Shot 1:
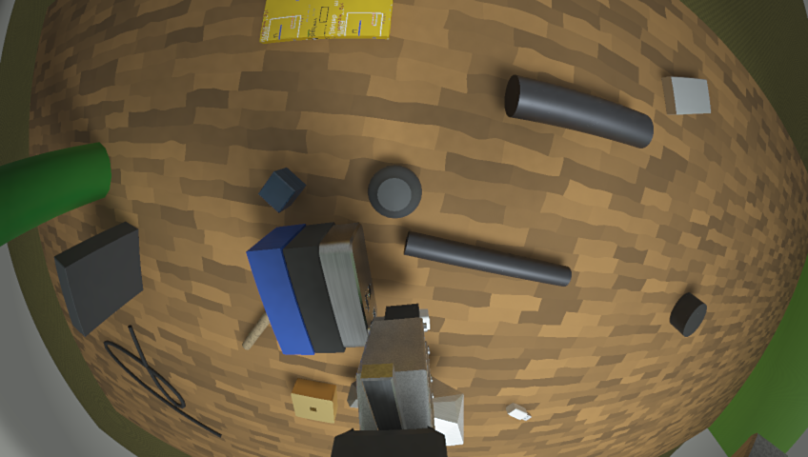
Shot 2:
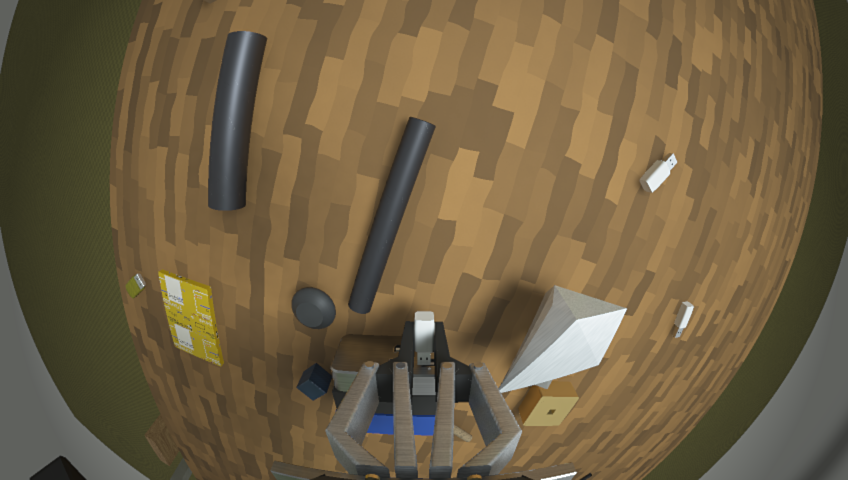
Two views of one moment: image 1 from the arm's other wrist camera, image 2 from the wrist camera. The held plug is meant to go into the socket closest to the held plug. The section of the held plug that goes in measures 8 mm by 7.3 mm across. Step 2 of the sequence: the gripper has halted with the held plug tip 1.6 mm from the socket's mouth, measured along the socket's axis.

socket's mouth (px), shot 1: (372, 327)
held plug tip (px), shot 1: (373, 323)
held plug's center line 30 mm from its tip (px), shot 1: (420, 319)
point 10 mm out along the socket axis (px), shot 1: (387, 326)
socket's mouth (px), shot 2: (429, 362)
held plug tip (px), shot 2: (423, 361)
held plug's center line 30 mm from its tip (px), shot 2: (424, 323)
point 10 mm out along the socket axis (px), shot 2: (429, 350)
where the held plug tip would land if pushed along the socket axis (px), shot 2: (423, 363)
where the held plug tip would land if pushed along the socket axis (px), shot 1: (371, 323)
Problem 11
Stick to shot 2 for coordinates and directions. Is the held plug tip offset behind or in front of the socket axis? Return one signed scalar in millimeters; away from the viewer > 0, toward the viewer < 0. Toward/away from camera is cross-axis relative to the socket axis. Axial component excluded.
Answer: -1
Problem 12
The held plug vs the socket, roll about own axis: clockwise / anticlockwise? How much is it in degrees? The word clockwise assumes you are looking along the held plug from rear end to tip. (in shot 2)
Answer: Hard to tell from this view: somewhere between 22° clockwise and 8° anticlockwise. I'd look again from closer, or from another side.
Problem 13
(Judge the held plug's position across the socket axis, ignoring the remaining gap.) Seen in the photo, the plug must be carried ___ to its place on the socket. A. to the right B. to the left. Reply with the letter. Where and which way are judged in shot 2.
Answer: A
